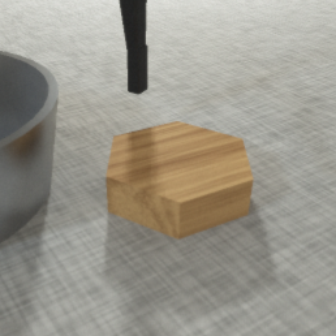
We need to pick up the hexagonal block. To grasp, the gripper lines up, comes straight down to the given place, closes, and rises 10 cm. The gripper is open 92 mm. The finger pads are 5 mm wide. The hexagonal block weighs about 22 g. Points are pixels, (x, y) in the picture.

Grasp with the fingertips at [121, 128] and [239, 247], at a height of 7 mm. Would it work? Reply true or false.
true
